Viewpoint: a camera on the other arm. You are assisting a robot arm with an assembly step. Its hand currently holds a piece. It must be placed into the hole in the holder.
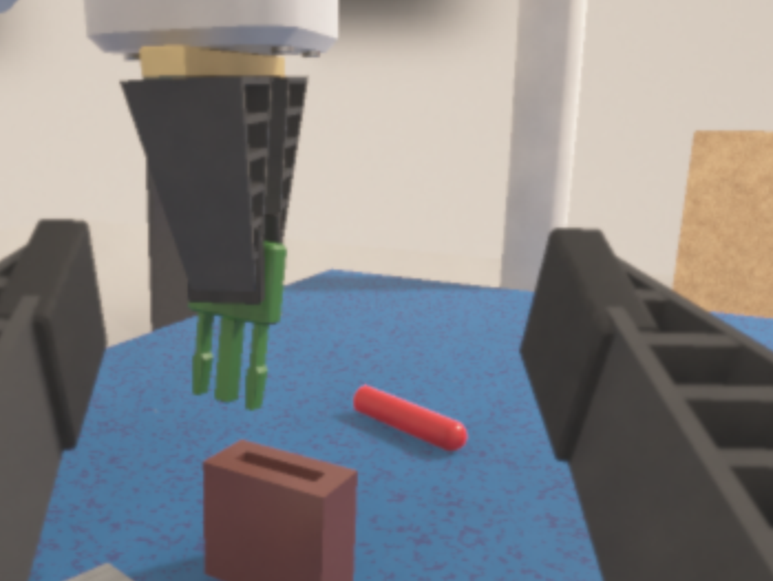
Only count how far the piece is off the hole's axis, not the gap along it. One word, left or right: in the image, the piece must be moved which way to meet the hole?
right
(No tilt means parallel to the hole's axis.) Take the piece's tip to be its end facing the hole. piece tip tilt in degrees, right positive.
-4.9
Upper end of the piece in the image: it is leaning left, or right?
right
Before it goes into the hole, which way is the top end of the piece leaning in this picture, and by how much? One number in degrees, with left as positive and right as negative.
-4.9°
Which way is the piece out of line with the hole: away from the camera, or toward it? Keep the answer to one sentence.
It is out of line away from the camera.
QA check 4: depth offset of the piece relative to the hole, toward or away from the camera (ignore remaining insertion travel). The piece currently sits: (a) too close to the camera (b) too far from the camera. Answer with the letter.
b
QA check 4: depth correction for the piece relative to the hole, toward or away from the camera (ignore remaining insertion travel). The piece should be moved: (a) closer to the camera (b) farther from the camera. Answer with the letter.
a
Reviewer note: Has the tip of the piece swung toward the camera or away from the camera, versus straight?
The tip has swung 4.4° toward the camera.
